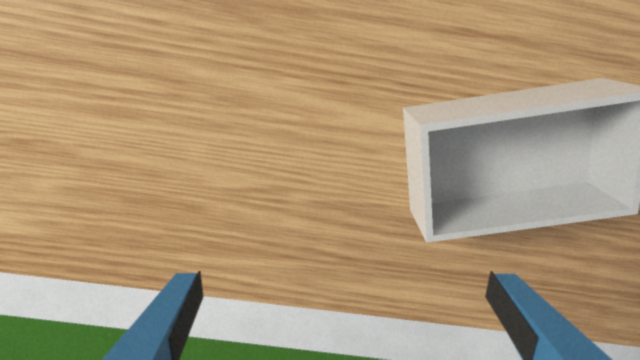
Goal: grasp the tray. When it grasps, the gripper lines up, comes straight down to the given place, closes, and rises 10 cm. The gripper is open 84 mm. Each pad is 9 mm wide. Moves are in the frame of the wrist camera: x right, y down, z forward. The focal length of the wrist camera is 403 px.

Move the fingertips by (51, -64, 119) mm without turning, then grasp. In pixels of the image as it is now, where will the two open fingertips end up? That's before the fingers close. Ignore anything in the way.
(347, 123) and (489, 124)

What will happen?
It's held firmly, and lifts cleanly.

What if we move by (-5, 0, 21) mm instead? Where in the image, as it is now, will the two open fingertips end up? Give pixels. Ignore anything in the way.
(205, 268) and (447, 268)

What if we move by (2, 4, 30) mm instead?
(231, 274) and (458, 274)
